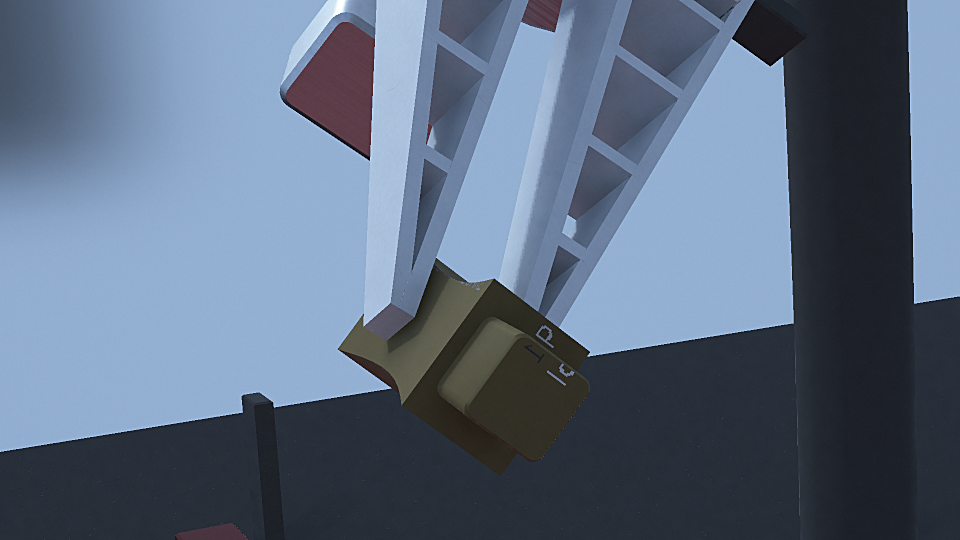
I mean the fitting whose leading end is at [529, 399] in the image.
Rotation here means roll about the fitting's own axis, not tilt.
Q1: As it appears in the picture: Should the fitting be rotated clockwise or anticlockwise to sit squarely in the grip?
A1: anticlockwise

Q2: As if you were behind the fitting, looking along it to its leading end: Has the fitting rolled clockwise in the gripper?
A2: no

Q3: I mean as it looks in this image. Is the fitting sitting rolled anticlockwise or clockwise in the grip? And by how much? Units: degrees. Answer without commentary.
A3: 4.9 deg clockwise

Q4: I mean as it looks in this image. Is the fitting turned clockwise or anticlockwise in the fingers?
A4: clockwise
